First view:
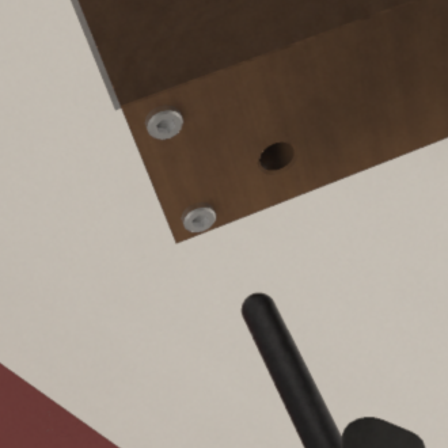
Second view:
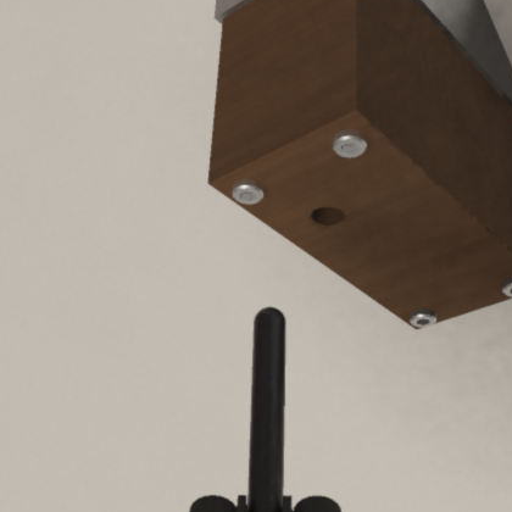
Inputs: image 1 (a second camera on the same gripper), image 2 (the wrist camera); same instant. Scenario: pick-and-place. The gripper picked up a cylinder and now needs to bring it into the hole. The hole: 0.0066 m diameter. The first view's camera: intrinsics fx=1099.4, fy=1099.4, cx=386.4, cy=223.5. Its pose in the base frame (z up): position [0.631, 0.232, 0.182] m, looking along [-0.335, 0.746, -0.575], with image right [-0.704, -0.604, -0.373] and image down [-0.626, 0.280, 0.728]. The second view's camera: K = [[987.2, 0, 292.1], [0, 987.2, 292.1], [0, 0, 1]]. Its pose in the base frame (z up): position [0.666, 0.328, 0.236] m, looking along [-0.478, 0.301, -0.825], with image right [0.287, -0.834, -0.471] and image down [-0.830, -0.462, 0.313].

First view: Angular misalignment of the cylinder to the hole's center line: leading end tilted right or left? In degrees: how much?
left, 1°
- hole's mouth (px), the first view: [277, 158]
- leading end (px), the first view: [252, 297]
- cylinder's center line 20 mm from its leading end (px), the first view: [297, 389]
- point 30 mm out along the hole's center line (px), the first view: [339, 274]
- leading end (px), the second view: [270, 309]
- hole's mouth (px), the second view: [327, 218]
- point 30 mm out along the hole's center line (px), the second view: [325, 353]
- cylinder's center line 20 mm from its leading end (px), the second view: [267, 415]
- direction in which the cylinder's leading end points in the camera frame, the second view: [0.01, -0.87, 0.49]
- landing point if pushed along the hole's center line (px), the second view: [276, 186]
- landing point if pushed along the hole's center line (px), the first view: [205, 192]
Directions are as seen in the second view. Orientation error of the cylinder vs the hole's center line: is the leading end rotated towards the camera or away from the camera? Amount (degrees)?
towards, 1°
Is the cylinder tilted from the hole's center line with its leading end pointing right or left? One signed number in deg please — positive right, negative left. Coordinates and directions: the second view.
-1
